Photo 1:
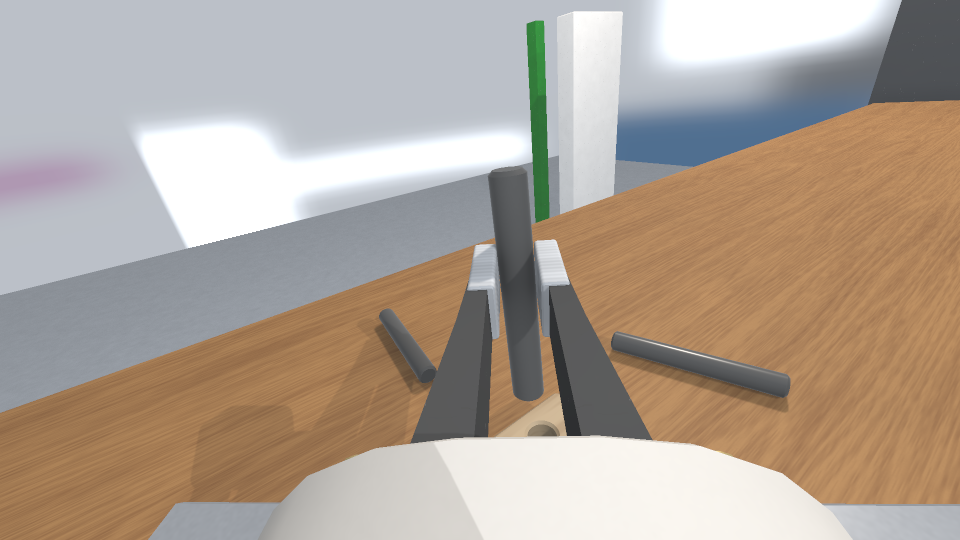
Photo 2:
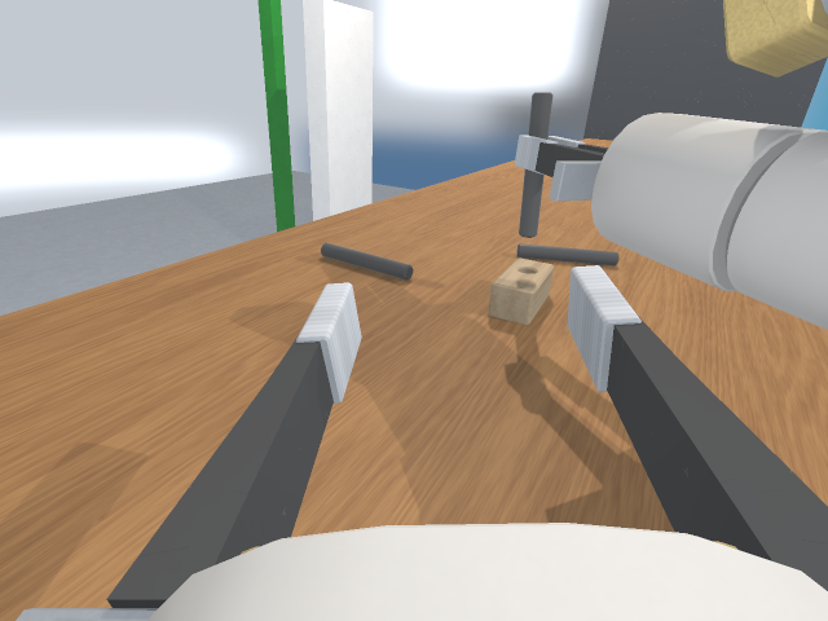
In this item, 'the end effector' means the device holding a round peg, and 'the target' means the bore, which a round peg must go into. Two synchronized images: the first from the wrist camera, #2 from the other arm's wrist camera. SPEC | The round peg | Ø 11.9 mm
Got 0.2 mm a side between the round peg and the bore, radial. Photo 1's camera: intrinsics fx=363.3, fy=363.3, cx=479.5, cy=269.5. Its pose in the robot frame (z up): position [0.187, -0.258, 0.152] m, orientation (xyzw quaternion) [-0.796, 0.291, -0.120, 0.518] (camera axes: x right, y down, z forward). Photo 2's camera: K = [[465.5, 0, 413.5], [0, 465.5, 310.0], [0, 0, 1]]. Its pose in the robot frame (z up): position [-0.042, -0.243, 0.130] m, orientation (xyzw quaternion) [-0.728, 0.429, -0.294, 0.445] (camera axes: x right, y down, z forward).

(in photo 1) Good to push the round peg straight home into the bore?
No. Swing the round peg's rear end 3° to the near side, pivoting on its tip. Move the round peg 4.4 mm right and 0.6 mm to the far side. Then slide it straight in.
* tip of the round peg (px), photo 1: (528, 392)
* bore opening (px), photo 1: (542, 434)
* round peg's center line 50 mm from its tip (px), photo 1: (517, 275)
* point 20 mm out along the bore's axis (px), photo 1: (540, 399)
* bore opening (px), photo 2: (527, 269)
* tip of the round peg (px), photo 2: (527, 236)
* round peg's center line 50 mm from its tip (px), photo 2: (536, 155)
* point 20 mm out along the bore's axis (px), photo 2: (531, 241)
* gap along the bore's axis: 24.2 mm
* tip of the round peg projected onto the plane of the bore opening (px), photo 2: (522, 270)
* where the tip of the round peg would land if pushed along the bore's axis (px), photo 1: (531, 436)
